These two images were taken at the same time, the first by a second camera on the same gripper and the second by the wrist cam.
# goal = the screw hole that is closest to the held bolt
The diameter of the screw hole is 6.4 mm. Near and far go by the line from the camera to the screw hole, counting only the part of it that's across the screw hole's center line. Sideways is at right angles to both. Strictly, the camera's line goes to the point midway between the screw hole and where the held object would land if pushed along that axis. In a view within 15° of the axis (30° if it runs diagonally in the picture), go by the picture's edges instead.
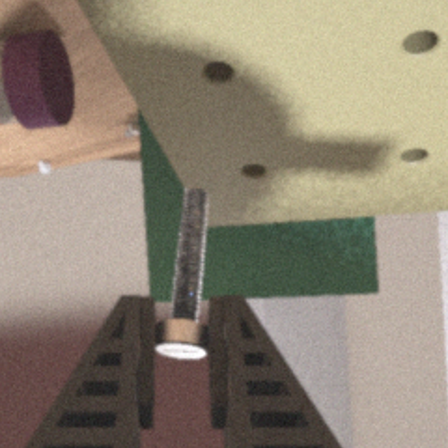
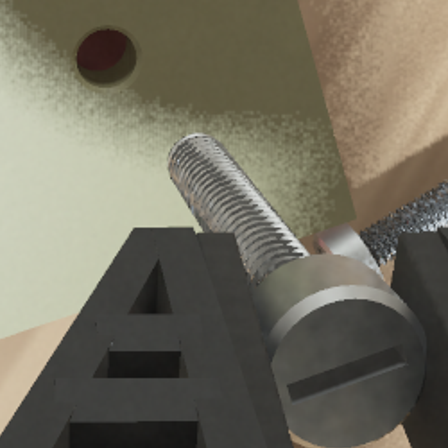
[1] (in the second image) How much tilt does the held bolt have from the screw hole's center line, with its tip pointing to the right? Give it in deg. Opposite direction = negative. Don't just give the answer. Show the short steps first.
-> Tip at x=196, y=161
30 mm back along its center line: x=339, y=362
If it were straight, that would be at x=326, y=366
The difference has a component of 12.8 px to the right
At about 18.71 px/mm, that's 12.8 / 18.71 = 0.7 mm
Its back end leans asin(0.7 / 30) = 1° that way, so its tip points to the left
So: -1
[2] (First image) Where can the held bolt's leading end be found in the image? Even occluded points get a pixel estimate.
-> x=196, y=193
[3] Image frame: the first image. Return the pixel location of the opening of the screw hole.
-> x=218, y=73
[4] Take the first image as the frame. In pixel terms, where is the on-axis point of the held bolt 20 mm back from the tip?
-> x=186, y=290
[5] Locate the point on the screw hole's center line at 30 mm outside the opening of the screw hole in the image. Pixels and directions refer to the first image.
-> x=210, y=197
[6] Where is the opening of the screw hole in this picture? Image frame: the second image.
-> x=107, y=60
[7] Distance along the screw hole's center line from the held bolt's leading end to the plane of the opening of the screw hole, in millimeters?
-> 29.3 mm
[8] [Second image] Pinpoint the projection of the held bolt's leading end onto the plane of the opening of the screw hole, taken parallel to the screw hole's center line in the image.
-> x=131, y=59
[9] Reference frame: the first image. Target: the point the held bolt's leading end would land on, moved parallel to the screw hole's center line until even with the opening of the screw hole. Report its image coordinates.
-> x=206, y=72
